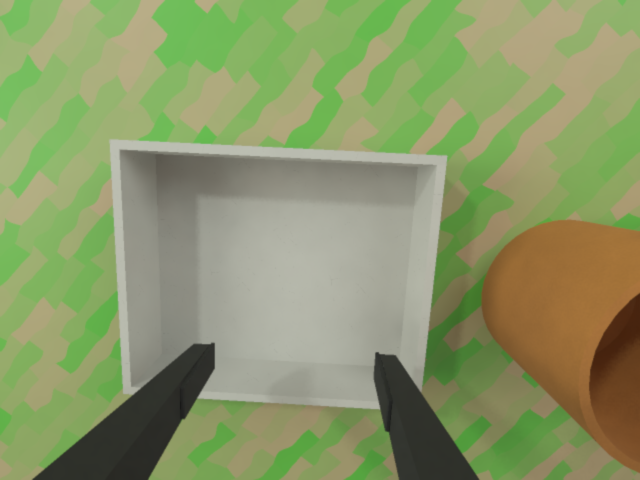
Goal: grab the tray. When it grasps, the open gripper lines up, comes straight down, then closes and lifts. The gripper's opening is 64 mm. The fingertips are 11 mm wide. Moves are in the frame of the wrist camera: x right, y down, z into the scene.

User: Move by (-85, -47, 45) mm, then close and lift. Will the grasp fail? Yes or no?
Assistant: No
